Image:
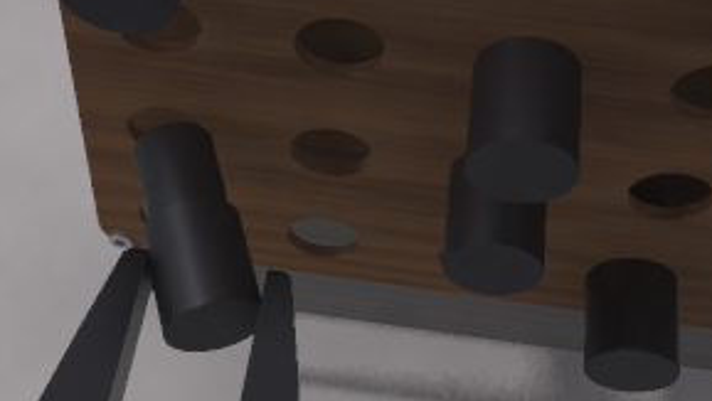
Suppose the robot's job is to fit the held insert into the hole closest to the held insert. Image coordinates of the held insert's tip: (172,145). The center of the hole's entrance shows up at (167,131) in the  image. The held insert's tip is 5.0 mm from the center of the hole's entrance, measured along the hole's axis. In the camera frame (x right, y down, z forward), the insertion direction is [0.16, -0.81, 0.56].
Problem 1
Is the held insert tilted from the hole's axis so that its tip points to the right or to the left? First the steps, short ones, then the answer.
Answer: Tip at (172,145)
30 mm back along its center line: (200,264)
If it were straight, that would be at (143,266)
The difference has a component of 54.3 px to the right
At about 4.97 px/mm, that's 54.3 / 4.97 = 10.9 mm
Its back end leans asin(10.9 / 30) = 21° that way, so its tip points to the left
Final answer: left
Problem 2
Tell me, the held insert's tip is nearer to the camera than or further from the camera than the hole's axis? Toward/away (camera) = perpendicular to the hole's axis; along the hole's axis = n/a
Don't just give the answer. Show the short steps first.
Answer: Tip at (172,145), hole at (167,131)
Gap along the axis ≈ 5.0 mm
Pushed straight in, it lands at (176,126)
Its miss has a component of 7.2 px nearer to the camera
Scale that way ≈ 2.59 px/mm
Offset = 7.2 / 2.59 = 2.8 mm
Final answer: nearer
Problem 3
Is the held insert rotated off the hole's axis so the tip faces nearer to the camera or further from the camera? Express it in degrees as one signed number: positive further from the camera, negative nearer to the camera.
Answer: 4
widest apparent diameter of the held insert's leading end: 77 px
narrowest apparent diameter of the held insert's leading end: 44 px
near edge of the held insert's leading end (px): (176,122)
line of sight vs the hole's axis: 56°
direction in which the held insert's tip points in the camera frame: [-0.22, -0.80, 0.56]
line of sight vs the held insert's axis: 55°
